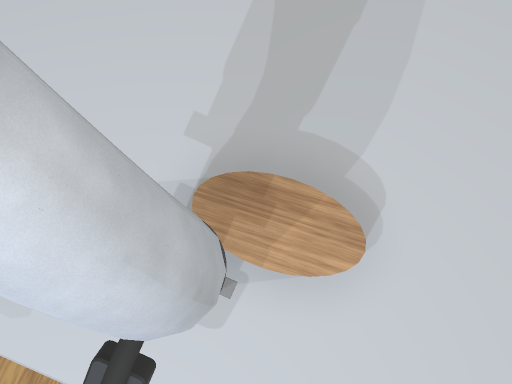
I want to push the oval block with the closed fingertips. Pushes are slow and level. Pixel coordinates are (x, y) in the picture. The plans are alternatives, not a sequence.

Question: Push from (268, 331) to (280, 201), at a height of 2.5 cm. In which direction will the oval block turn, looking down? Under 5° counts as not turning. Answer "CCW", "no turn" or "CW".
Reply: no turn

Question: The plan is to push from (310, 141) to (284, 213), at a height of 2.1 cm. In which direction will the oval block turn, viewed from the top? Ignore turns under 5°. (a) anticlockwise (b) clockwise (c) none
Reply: c

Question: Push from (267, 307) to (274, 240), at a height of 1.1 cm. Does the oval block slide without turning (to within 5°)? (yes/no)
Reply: yes

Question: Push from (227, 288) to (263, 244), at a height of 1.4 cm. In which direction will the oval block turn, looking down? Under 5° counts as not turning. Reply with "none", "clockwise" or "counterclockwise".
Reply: none

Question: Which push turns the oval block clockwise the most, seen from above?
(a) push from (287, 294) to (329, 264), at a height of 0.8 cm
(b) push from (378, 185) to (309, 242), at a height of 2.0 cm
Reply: (b)
